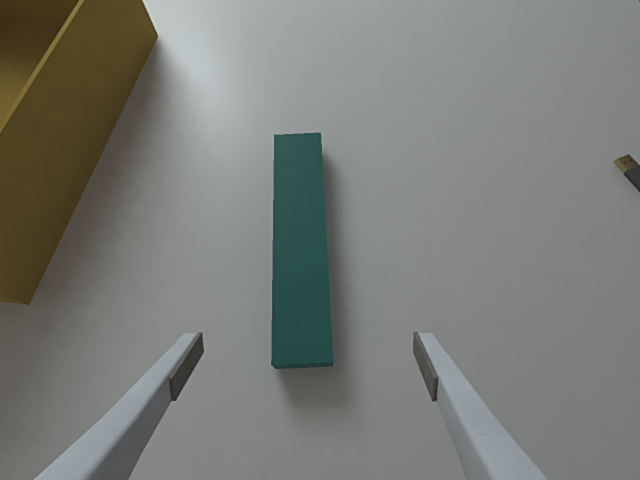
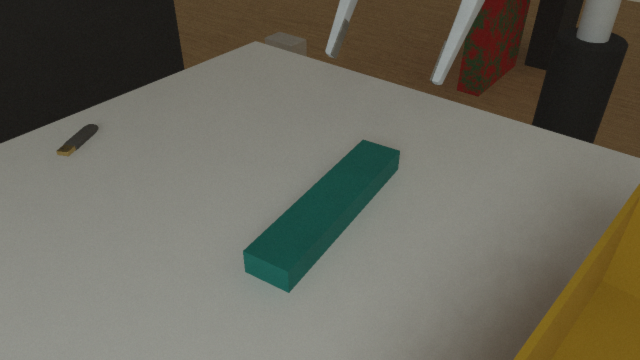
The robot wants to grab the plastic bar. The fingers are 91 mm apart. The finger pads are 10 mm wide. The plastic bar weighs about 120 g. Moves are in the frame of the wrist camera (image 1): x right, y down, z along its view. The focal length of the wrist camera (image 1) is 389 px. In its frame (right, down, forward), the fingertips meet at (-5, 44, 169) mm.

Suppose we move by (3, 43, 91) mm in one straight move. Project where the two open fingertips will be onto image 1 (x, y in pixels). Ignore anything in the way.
(247, 369) and (384, 369)

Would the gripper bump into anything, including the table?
Yes

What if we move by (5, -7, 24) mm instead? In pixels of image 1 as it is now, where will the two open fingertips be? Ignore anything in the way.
(227, 314) and (411, 313)

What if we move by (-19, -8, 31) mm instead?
(184, 310) and (360, 309)

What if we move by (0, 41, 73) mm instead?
(238, 377) and (384, 377)
